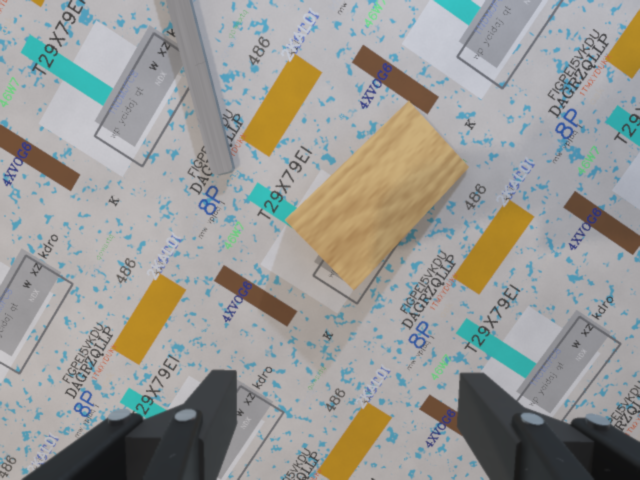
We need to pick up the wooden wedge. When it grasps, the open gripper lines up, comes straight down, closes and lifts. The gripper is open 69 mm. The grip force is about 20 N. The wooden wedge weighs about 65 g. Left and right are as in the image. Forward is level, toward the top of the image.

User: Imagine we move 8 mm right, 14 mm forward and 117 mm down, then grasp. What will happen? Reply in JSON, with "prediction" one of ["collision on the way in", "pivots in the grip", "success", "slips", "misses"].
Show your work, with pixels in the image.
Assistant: Open fingertips: [290, 277] and [401, 278]
Their height above the table: 18 mm
Way in: clear.
The fingers overlap it by 14 mm from their tips.
They meet a corner or a slope.
That's too steep for friction to hold.
Answer: {"prediction": "slips"}
